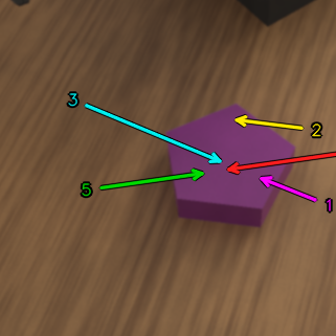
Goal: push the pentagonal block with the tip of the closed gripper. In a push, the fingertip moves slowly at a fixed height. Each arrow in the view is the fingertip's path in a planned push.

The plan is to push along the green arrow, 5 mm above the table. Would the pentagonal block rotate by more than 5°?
No.
